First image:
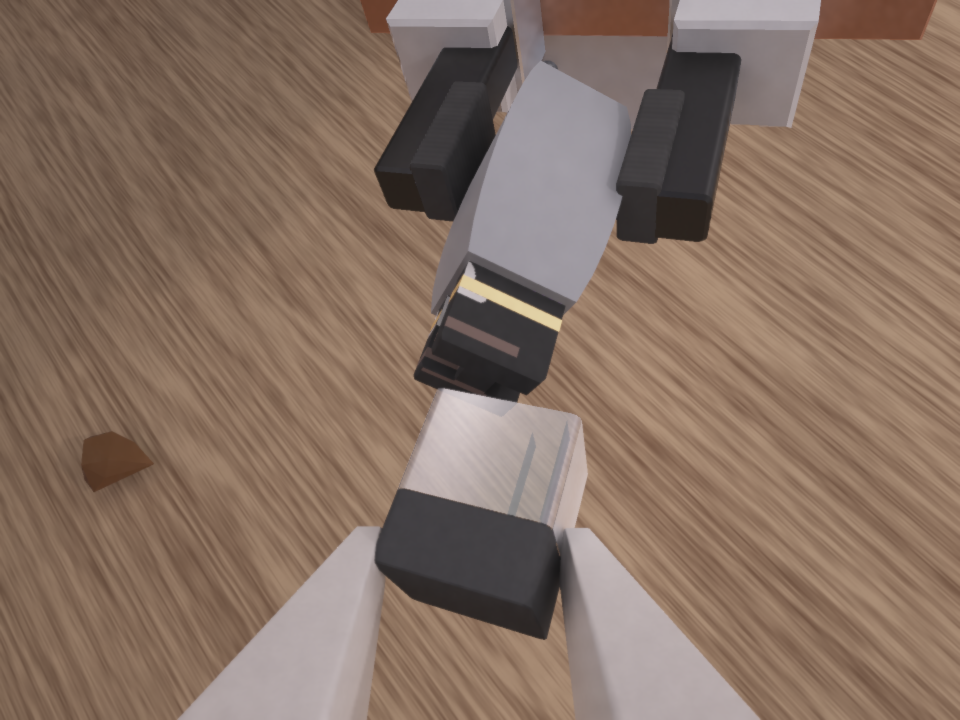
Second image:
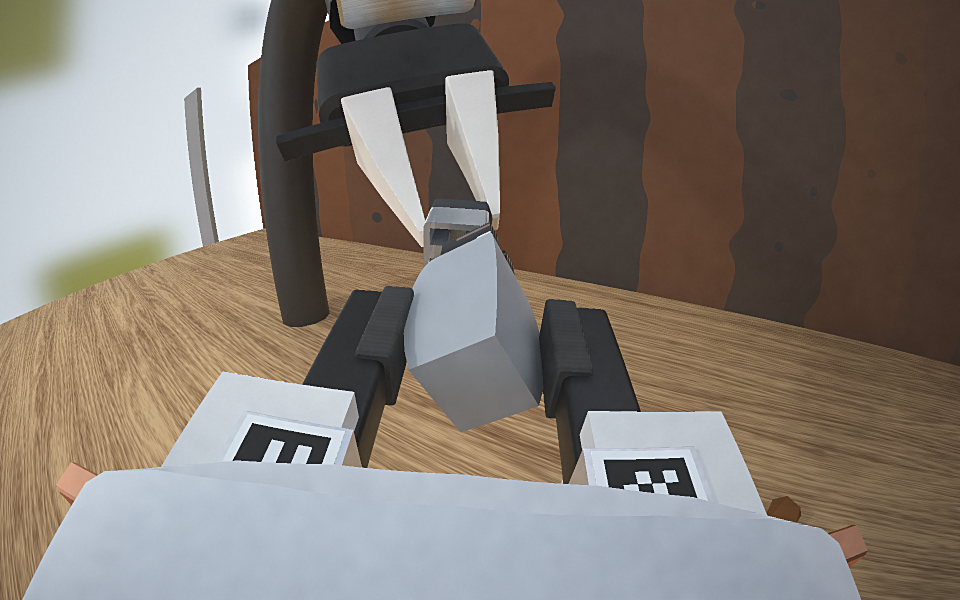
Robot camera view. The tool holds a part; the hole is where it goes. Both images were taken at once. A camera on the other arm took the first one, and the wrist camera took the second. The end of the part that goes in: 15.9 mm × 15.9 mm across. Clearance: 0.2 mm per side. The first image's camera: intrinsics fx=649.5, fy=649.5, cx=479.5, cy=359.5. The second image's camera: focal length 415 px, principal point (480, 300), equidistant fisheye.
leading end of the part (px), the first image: (474, 381)
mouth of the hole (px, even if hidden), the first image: (515, 434)
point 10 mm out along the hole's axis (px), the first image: (534, 376)
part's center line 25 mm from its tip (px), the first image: (516, 253)
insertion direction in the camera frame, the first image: [-0.30, 0.83, -0.47]
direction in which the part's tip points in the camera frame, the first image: [-0.28, 0.83, -0.48]
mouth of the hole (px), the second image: (454, 253)
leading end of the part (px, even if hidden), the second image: (478, 253)
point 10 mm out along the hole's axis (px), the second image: (451, 267)
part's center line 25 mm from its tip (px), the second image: (477, 296)
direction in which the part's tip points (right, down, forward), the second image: [0.00, -0.53, 0.85]
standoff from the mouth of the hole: 0.6 cm
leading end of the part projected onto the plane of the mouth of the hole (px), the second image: (478, 245)
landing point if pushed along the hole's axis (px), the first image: (462, 414)
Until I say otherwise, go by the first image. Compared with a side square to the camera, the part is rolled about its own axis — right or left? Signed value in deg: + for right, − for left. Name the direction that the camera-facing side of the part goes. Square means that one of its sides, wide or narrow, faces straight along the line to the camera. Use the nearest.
11
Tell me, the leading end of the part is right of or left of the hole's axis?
left
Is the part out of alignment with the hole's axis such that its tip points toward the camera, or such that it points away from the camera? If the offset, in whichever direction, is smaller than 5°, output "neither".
neither
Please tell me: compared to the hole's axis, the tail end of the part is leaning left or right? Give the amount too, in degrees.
2° left
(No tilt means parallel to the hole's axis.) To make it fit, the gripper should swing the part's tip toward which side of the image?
Left
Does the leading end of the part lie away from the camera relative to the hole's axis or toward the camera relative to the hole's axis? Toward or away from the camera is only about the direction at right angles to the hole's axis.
toward
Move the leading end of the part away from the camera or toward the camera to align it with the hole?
away
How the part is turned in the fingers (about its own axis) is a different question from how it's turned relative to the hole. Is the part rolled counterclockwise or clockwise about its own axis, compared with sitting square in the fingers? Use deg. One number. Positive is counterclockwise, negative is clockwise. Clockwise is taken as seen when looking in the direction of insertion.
31
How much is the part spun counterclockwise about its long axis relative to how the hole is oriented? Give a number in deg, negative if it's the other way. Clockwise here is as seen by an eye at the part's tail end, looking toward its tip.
31
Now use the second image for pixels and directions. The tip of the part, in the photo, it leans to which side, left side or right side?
left
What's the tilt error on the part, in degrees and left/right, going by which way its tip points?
2° left
